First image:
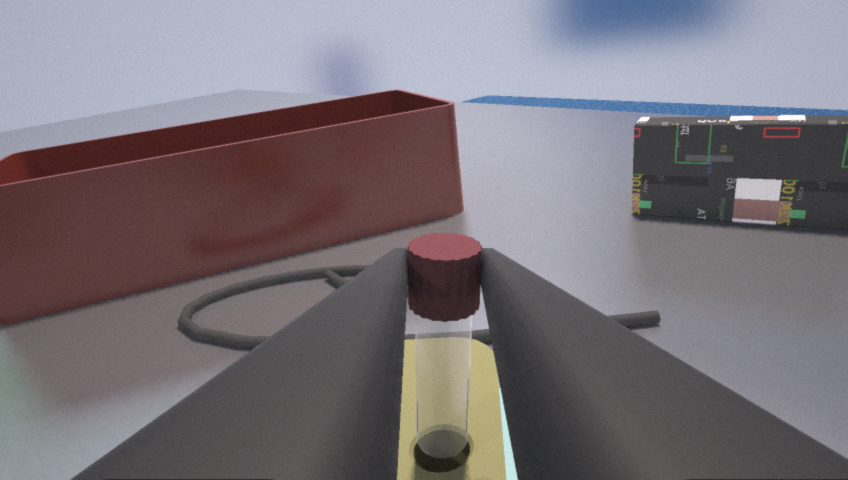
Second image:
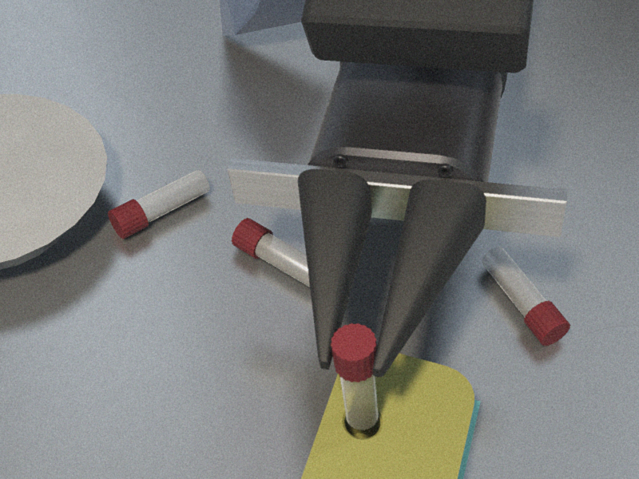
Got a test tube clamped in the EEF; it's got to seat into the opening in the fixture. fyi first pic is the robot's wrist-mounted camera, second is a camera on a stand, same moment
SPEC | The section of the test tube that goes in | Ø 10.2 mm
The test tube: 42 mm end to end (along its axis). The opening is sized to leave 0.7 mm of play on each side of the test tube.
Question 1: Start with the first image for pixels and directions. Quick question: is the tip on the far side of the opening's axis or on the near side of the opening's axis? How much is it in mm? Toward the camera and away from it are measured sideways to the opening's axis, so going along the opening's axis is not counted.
0 mm
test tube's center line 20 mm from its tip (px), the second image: (358,383)
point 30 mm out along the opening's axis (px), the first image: (423,318)
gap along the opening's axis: 2 mm
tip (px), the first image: (441,441)
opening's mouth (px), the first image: (441,447)
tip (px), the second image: (362,417)
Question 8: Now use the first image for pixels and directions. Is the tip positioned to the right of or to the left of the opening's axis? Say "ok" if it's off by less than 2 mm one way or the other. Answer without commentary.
ok
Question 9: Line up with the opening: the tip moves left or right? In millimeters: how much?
0 mm
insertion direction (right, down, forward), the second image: [-0.02, 0.65, 0.76]
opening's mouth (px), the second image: (362,421)
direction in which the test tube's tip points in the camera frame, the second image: [0.10, 0.66, 0.75]
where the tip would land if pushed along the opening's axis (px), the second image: (361,419)
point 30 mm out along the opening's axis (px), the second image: (368,370)
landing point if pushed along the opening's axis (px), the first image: (442,448)
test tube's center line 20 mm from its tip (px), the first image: (443,355)
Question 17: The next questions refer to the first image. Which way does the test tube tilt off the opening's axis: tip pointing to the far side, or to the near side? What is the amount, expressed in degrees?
near side, 1°
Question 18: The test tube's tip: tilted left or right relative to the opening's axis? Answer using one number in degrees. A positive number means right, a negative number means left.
-7
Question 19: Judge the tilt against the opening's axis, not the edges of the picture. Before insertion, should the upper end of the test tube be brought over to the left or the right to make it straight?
left
